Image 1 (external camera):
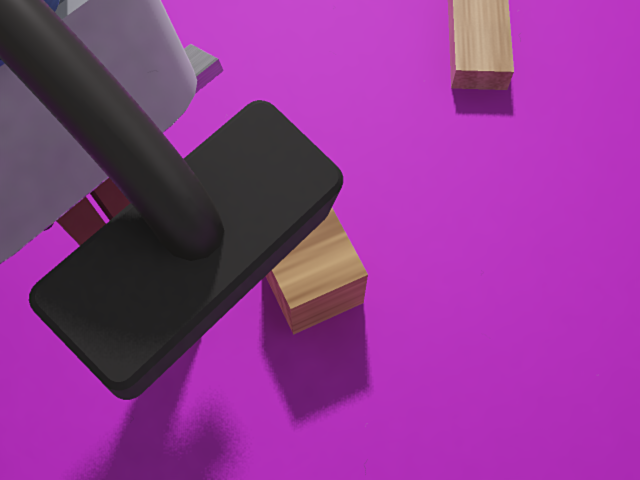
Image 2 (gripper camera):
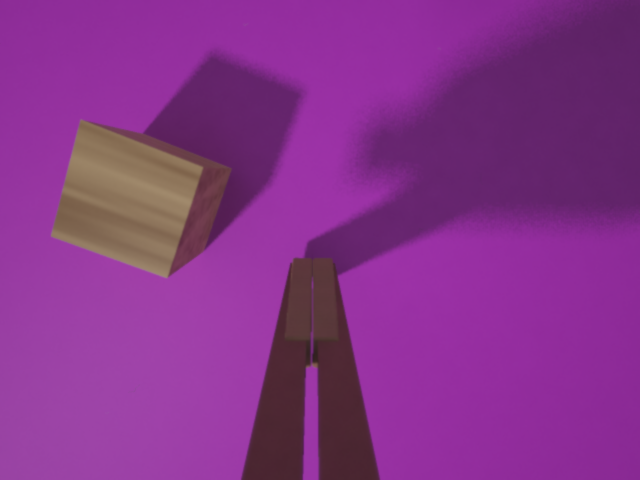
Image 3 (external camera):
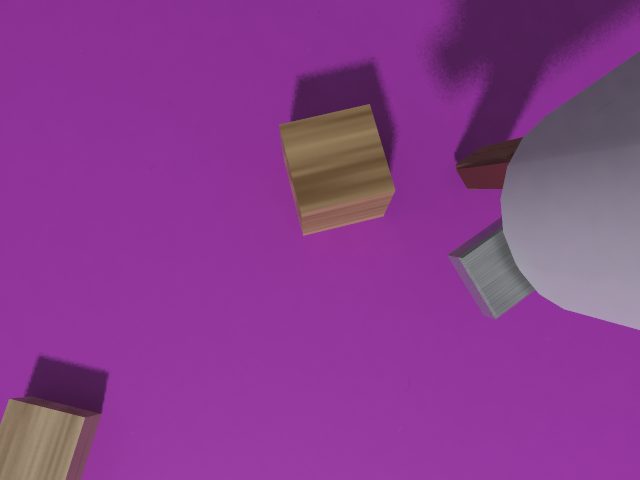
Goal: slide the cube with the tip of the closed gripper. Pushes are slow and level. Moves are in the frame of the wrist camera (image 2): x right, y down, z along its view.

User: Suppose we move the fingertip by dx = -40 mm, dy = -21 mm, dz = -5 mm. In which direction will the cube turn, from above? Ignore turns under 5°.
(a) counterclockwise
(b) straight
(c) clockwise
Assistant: b
